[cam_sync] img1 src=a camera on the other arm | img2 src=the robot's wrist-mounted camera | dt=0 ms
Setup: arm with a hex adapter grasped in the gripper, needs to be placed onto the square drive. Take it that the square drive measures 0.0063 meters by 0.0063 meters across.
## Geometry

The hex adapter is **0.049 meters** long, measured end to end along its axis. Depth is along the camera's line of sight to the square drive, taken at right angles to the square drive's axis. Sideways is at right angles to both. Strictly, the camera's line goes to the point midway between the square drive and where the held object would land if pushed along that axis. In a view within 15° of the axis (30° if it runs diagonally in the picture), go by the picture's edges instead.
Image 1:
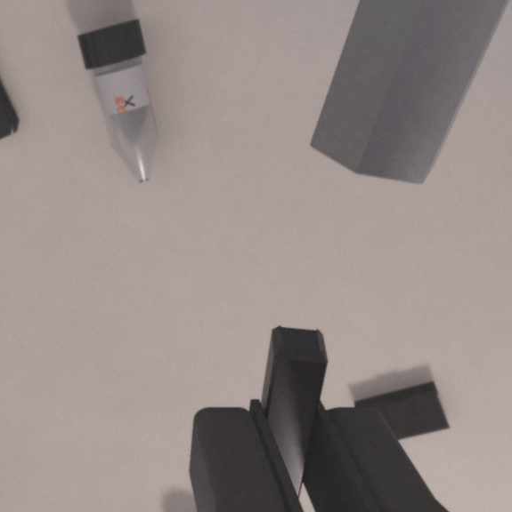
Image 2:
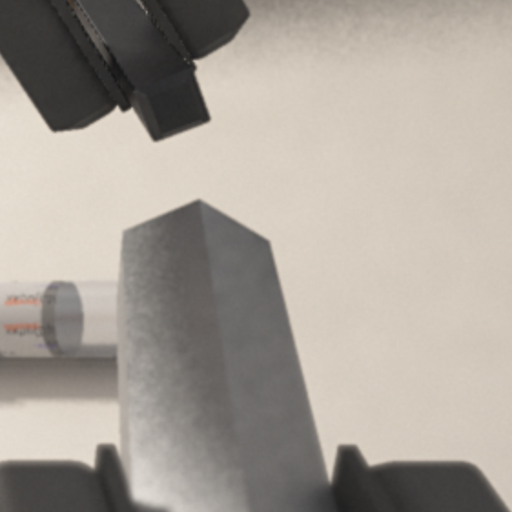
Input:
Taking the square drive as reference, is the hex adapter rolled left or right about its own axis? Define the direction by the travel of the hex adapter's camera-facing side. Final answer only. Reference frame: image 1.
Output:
Left
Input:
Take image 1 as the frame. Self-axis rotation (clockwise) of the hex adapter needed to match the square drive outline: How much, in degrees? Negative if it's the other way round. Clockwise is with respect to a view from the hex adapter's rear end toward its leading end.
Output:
-23
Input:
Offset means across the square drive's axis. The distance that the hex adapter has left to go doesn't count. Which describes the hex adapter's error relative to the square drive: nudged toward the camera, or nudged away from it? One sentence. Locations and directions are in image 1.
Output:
It's nudged away from the camera.
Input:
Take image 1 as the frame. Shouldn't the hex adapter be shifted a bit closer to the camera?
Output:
Yes
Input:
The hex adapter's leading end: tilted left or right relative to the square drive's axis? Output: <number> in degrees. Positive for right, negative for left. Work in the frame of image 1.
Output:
-9
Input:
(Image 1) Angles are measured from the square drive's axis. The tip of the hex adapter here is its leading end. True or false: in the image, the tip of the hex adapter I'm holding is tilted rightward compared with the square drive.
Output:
False
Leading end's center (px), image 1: (371, 157)
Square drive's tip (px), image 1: (300, 338)
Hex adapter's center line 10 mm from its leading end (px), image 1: (405, 72)
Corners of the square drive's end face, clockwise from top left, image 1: (277, 324), (319, 328), (324, 353), (279, 349)
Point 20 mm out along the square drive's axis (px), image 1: (326, 191)
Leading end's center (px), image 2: (191, 270)
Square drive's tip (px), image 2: (174, 108)
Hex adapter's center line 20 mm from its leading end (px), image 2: (206, 388)
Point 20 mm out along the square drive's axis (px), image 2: (221, 174)
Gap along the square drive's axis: 21 mm
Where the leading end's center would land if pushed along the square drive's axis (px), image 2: (146, 188)
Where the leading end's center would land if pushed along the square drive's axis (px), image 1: (339, 309)
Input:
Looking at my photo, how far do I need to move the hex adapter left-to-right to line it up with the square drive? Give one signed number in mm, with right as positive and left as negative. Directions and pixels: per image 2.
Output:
+2 mm
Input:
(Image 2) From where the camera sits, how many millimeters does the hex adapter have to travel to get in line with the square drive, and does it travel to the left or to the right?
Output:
2 mm, to the right
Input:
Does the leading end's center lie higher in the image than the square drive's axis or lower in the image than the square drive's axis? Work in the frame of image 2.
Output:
Lower
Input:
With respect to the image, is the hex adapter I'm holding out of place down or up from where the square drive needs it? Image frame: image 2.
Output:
down
